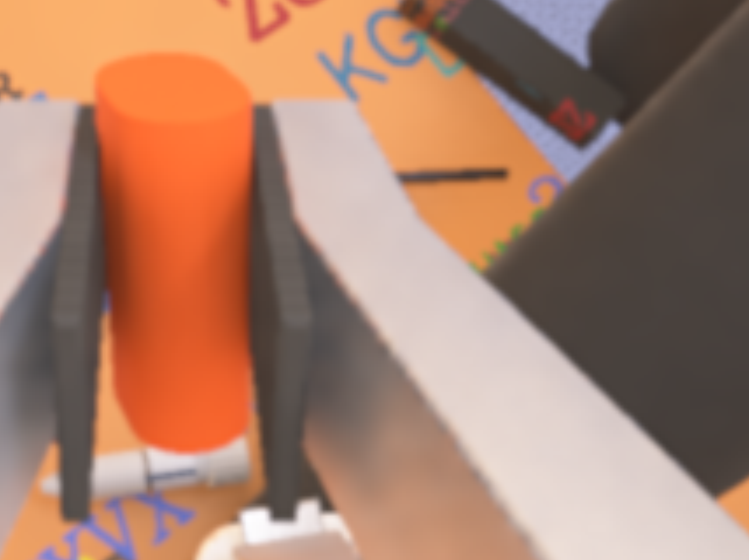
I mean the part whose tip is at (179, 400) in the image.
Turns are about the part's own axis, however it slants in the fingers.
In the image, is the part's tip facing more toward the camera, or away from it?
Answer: Away

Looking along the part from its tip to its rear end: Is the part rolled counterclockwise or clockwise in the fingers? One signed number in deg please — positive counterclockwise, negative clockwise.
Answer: -18

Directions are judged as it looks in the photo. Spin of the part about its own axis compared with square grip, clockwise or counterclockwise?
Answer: Counterclockwise

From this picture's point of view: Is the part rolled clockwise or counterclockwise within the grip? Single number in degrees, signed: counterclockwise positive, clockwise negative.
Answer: 18
